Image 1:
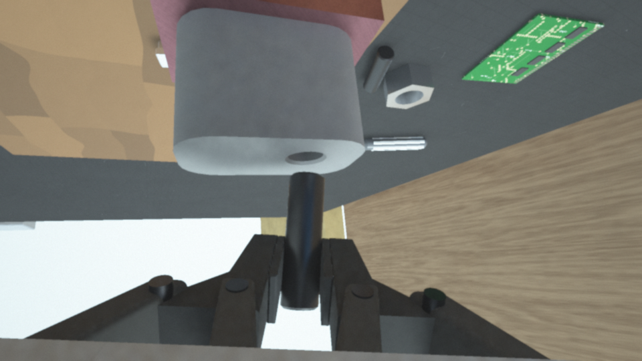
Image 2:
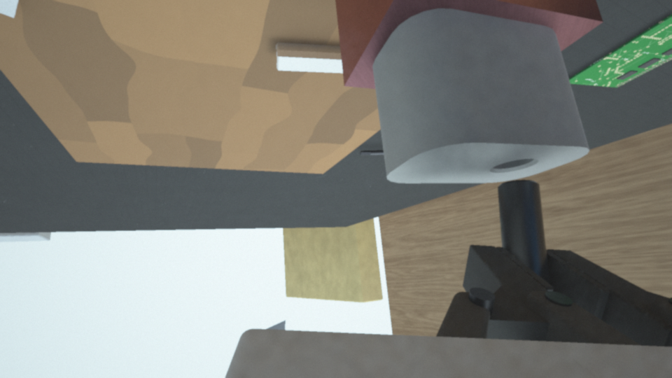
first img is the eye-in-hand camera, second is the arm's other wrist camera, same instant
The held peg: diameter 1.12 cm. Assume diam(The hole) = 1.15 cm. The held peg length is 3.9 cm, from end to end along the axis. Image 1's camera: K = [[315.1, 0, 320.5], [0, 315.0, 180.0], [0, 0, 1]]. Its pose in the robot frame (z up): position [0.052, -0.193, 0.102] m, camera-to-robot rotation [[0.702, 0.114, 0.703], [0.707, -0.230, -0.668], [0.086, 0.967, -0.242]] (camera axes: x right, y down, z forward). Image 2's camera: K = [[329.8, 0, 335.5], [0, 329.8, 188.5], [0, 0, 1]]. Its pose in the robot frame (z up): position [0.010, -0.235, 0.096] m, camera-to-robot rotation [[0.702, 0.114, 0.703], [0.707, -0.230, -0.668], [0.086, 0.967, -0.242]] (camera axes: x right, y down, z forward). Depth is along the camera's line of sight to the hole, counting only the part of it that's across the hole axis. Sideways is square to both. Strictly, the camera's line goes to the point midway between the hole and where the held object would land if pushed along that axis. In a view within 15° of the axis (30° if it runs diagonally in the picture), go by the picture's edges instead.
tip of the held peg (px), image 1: (307, 175)
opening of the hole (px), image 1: (305, 158)
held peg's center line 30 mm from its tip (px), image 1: (301, 273)
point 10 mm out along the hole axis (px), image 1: (308, 188)
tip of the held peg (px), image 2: (517, 184)
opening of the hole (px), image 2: (513, 166)
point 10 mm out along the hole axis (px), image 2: (520, 197)
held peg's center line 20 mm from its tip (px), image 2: (523, 250)
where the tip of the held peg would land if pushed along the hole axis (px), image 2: (513, 166)
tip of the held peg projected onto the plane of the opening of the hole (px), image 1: (306, 158)

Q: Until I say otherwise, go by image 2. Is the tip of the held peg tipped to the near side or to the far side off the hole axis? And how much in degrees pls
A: far side, 4 degrees

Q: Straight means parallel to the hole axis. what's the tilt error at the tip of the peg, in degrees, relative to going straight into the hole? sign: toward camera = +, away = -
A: -4°
